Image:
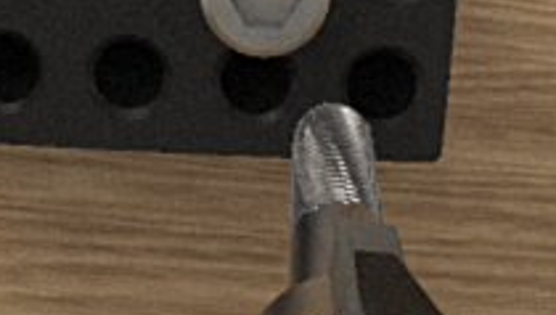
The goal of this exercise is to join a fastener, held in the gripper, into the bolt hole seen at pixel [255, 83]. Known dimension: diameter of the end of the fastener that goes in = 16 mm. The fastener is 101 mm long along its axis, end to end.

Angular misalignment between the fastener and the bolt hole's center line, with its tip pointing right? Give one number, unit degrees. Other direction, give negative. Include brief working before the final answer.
Tip at x=332, y=138
30 mm back along its center line: x=334, y=194
If it were straight, that would be at x=344, y=195
The difference has a component of 9.8 px left
At about 5.6 px/mm, that's 9.8 / 5.6 = 1.8 mm
Its rear end leans asin(1.8 / 30) = 3° that way, so its tip points right
Answer: 3
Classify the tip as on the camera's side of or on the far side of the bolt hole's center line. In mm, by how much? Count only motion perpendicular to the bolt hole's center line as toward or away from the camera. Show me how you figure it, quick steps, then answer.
Tip at x=332, y=138, bolt hole at x=255, y=83
Gap along the axis ≈ 34.8 mm
Pushed straight in, it lands at x=320, y=87
Its miss has a component of 12.9 px away from the camera
Scale that way ≈ 4.1 px/mm
Offset = 12.9 / 4.1 = 3.1 mm
Answer: Far side, 3.1 mm
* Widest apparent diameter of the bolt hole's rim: 73 px
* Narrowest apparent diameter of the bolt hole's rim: 69 px
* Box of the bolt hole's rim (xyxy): [219, 48, 292, 117]
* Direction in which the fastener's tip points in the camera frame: [0.08, -0.24, 0.97]
